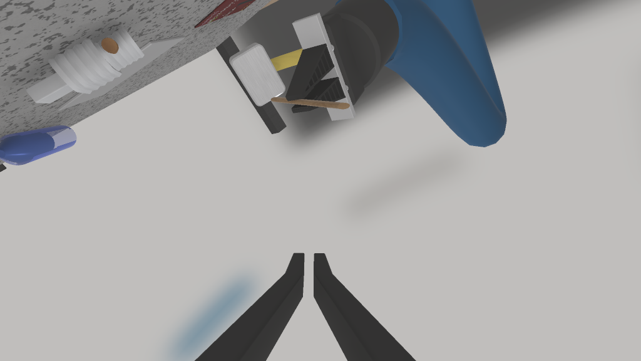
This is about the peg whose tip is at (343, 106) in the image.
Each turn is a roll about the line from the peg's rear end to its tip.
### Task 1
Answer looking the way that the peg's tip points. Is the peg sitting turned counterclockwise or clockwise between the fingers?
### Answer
counterclockwise
